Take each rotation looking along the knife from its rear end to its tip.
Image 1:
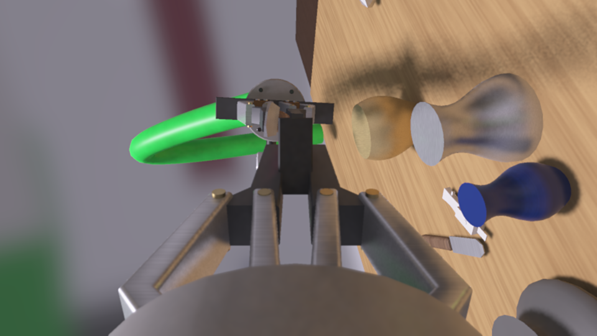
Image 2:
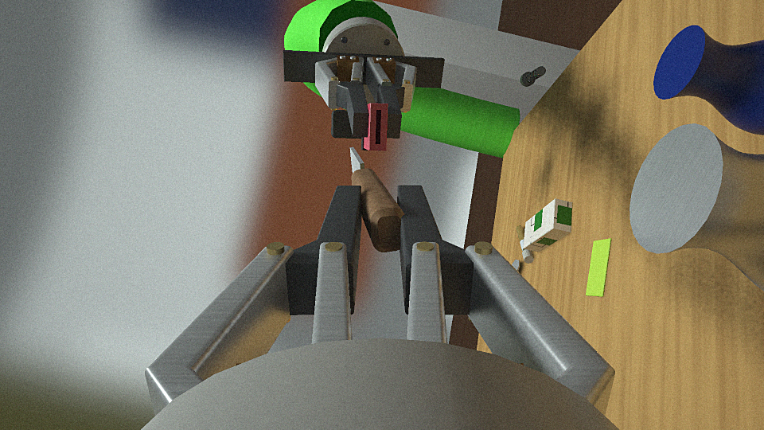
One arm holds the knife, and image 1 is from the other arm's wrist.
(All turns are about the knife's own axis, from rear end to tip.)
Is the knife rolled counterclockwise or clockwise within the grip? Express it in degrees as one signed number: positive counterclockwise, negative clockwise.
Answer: +5

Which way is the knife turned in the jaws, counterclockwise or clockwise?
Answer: Counterclockwise
